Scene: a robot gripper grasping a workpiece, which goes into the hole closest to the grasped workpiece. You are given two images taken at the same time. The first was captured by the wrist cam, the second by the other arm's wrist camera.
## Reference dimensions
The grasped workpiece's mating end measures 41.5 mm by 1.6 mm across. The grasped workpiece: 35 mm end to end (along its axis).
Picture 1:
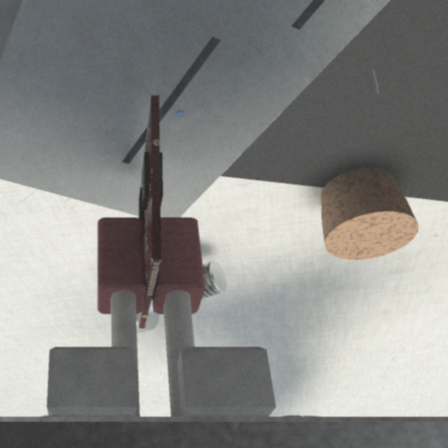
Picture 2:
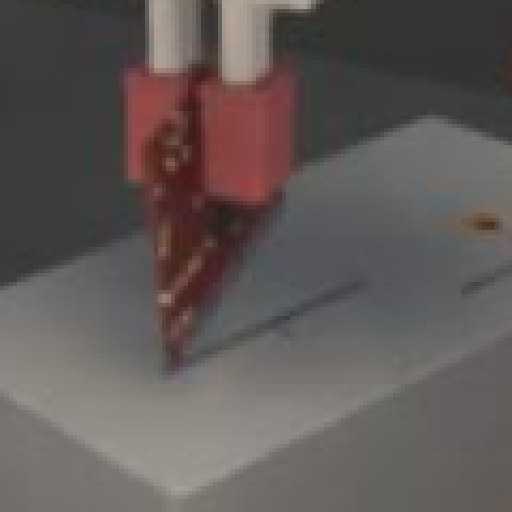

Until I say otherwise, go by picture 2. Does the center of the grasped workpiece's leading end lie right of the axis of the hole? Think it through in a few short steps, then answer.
Leading end at (228, 283), hole at (267, 325)
Gap along the axis ≈ 8.9 mm
Pushed straight in, it lands at (229, 336)
Its miss has a component of 38.8 px left
Scale that way ≈ 6.66 px/mm
Offset = 38.8 / 6.66 = 5.8 mm
Final answer: no
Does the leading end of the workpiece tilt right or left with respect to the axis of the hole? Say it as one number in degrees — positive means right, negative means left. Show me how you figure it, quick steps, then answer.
Leading end at (228, 283)
30 mm back along its center line: (209, 107)
If it were straight, that would be at (226, 95)
The difference has a component of 16.8 px left
At about 7.09 px/mm, that's 16.8 / 7.09 = 2.4 mm
Its back end leans asin(2.4 / 30) = 5° that way, so its leading end points right
Final answer: 5
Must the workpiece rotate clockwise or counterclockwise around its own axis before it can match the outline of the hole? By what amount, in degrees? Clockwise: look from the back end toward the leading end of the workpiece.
clockwise, 24°
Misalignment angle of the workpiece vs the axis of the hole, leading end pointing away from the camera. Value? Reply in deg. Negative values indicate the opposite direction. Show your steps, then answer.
Leading end at (228, 283)
30 mm back along its center line: (209, 107)
If it were straight, that would be at (226, 95)
The difference has a component of 9.7 px toward the camera
At about 2.68 px/mm, that's 9.7 / 2.68 = 3.6 mm
Its back end leans asin(3.6 / 30) = 7° that way, so its leading end points away from the camera
Final answer: 7
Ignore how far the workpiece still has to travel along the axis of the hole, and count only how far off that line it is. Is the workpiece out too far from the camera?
No
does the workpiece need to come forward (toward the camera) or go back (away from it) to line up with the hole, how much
back, 3.3 mm
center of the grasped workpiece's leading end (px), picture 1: (147, 153)
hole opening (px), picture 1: (165, 108)
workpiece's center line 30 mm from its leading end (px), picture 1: (147, 276)
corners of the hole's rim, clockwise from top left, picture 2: (158, 370), (359, 279), (369, 283), (168, 375)
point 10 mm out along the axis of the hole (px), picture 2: (267, 266)
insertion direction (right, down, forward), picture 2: [0.04, 0.91, 0.42]
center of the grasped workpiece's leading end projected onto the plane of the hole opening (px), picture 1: (146, 124)
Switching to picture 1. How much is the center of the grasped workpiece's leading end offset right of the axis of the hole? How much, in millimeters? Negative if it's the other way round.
-4.7
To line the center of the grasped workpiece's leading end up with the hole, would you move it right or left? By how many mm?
right, 4.7 mm
